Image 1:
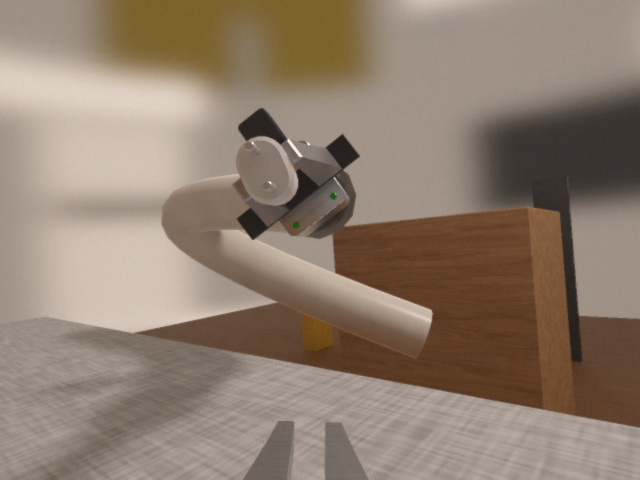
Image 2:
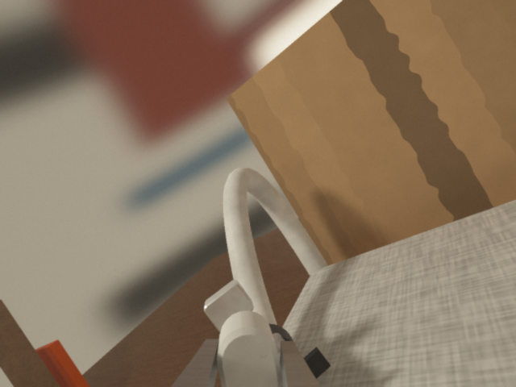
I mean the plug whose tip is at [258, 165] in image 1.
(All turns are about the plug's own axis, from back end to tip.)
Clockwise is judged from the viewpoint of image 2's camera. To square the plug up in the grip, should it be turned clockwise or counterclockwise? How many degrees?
clockwise, 14°

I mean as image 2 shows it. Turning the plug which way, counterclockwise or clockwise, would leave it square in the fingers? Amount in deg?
clockwise, 14°

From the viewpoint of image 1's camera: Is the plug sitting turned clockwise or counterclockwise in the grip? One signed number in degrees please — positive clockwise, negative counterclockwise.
14

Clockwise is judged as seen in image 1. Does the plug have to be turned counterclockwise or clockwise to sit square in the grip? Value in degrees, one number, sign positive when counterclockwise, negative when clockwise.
14
